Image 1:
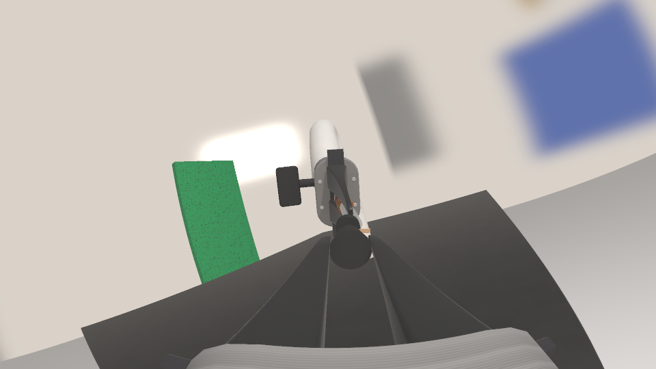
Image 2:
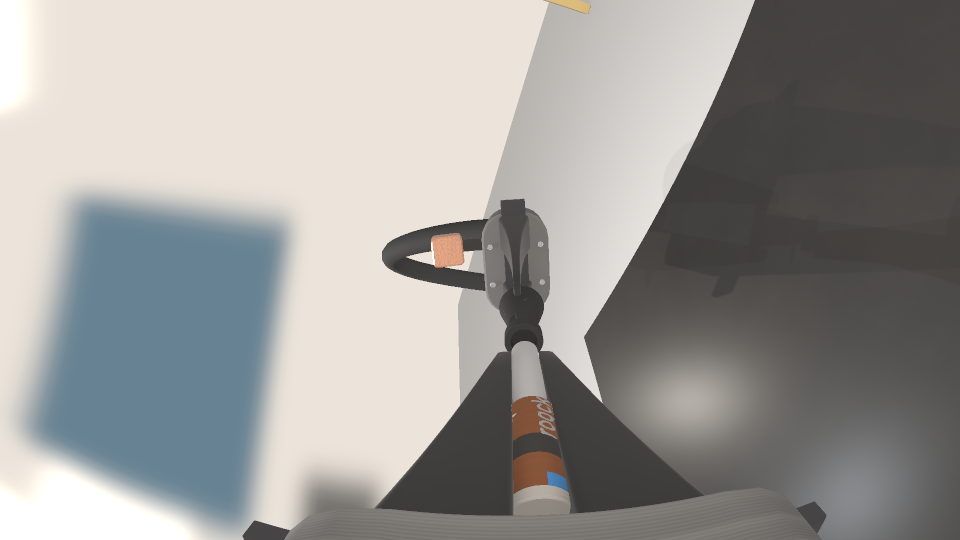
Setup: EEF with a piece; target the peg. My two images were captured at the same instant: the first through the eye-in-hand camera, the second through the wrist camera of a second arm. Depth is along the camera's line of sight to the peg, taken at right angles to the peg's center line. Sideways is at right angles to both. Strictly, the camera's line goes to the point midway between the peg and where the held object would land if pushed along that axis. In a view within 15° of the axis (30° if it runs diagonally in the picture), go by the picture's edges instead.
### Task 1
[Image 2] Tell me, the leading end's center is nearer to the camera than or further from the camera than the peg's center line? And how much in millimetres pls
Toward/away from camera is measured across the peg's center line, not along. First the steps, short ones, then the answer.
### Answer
Image 2: leading end at [523, 341], peg at [524, 353]
Image 1: leading end at [347, 225], peg at [354, 224]
Let g be the gap along the axis, d the offset away from image 2's camera, and s the offset to the right in image 2
s ≈ 0.3 mm
In image 2 it looks 5.6 mm out along the axis: 0.37 g - 0.93 d = 5.6
In image 1 it looks -2.0 mm out along the axis: 0.34 g + 0.45 d + 0.83 s = -2.0
Solving: g = 0.9 mm, d = -5.7 mm
=> nearer, 5.7 mm
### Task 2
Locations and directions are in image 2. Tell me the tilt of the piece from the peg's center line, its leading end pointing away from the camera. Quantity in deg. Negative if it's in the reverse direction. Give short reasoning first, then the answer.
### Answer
Leading end at [523, 341]
30 mm back along its center line: [522, 319]
If it were straight, that would be at [521, 323]
The difference has a component of 4.4 px nearer to the camera
At about 1.73 px/mm, that's 4.4 / 1.73 = 2.5 mm
Its rear end leans asin(2.5 / 30) = 5° that way, so its leading end points further from the camera
=> 5
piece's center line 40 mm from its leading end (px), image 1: [350, 244]
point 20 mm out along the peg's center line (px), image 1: [358, 233]
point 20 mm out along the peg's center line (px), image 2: [523, 339]
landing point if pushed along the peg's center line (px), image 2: [523, 342]
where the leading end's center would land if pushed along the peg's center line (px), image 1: [347, 225]
